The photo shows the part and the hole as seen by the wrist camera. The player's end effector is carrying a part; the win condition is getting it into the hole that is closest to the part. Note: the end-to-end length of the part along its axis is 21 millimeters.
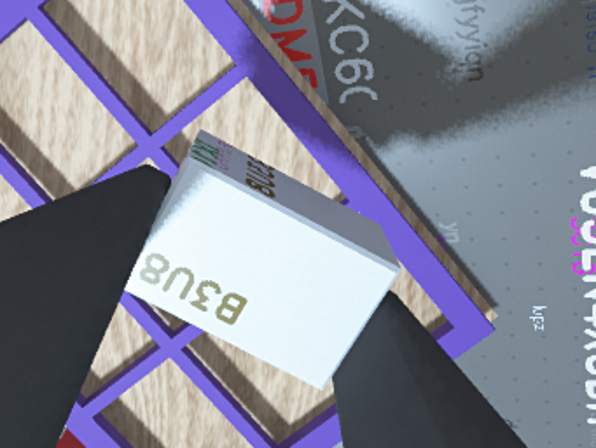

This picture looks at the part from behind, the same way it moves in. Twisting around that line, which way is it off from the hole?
Counterclockwise.

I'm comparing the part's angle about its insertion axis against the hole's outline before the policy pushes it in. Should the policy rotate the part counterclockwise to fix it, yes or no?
No.

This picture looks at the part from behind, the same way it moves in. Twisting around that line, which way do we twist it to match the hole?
Clockwise.
